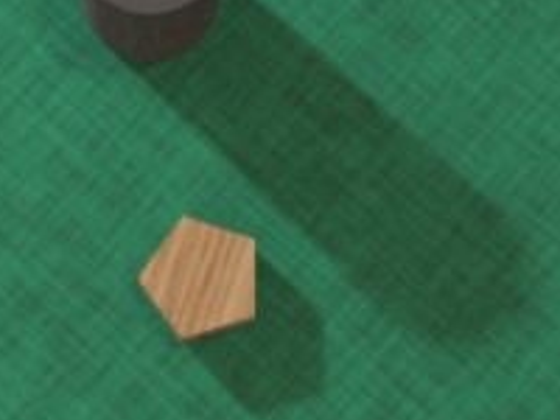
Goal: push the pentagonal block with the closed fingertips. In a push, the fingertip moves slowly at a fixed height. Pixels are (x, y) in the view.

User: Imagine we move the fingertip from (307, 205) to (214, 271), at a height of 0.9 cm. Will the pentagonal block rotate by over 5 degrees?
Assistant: No.
